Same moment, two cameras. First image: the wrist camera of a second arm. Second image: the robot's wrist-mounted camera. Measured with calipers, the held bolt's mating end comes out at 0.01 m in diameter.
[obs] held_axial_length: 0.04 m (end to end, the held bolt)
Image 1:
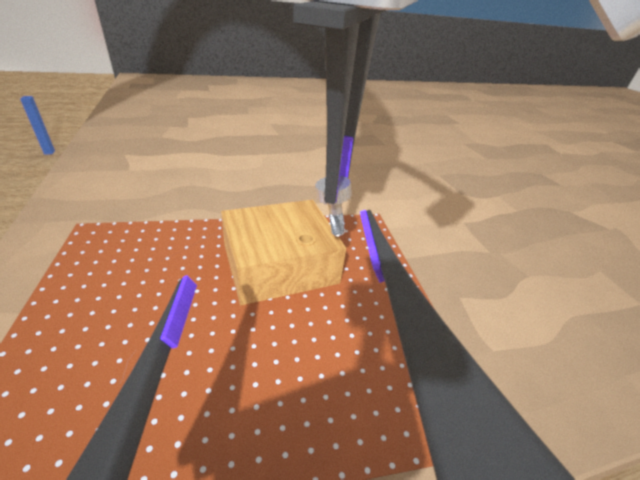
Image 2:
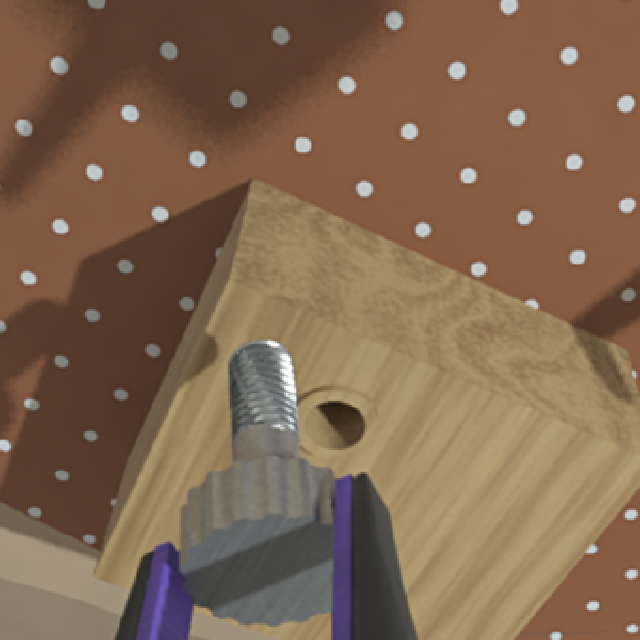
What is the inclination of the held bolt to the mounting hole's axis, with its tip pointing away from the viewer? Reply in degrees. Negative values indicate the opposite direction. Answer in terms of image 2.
-8

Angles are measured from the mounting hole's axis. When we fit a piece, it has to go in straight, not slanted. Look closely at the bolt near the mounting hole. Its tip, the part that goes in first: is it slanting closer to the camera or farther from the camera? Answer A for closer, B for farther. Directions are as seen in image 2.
A

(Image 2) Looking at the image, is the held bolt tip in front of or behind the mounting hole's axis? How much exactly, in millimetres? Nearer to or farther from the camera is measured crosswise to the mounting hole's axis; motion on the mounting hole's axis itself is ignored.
In front, 20.3 mm

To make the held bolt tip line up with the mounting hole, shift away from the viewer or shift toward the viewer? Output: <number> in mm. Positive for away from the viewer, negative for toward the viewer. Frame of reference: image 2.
20.3

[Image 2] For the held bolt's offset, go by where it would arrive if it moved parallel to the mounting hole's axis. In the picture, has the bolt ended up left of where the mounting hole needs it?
Yes

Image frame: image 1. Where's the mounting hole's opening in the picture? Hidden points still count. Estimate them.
[306, 238]

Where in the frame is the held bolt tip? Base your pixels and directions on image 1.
[337, 232]

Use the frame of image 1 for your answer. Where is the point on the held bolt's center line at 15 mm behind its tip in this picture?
[336, 215]

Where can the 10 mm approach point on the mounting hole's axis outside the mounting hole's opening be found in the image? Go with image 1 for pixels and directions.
[306, 228]

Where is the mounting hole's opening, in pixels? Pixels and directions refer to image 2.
[335, 425]

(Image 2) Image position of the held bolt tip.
[260, 362]

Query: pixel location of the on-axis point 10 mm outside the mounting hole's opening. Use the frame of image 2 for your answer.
[332, 461]

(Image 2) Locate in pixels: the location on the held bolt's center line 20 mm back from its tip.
[266, 458]

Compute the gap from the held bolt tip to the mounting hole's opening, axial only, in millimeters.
13.8 mm

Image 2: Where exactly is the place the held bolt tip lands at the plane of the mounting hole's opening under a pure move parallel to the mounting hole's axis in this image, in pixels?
[269, 315]

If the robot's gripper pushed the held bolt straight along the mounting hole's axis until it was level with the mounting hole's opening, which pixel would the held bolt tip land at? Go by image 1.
[335, 246]

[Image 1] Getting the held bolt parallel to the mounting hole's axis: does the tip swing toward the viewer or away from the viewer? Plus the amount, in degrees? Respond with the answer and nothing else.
0°

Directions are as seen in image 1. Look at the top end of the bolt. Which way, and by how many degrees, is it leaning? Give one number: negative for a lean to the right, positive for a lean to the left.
+12°

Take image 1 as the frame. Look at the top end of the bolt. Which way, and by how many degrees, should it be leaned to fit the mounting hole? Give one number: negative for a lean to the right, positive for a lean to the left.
-12°
